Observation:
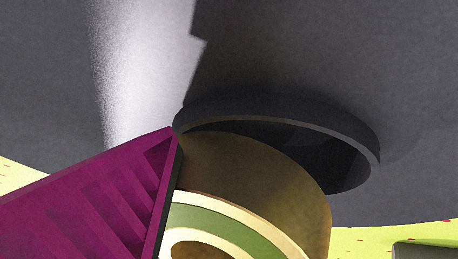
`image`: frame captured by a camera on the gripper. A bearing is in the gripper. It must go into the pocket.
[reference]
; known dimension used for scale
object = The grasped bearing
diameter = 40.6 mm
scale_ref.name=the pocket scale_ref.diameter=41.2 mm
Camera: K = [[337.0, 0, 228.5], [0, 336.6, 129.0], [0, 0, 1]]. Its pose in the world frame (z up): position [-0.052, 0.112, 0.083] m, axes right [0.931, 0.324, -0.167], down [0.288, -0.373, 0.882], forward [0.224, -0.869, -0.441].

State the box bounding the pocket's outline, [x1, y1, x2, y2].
[175, 119, 370, 196]
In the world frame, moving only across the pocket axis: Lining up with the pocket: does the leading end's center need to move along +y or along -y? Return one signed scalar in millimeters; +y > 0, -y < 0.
+5
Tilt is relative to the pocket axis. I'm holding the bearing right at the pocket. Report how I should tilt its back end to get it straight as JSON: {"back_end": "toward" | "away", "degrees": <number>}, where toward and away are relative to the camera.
{"back_end": "away", "degrees": 24.0}
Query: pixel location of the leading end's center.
(234, 206)
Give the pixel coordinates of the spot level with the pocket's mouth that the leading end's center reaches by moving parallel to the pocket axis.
(240, 167)
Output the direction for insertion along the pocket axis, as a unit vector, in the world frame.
[0.00, 0.00, -1.00]
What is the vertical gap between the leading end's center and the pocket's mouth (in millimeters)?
9
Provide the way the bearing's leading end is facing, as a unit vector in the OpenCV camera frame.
[0.33, -0.59, 0.74]
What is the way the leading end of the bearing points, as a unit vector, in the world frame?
[0.30, -0.32, -0.90]
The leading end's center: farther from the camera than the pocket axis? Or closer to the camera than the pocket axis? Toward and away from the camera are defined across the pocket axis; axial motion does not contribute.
Farther
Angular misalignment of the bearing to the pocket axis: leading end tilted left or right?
Right
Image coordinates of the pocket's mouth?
(268, 166)
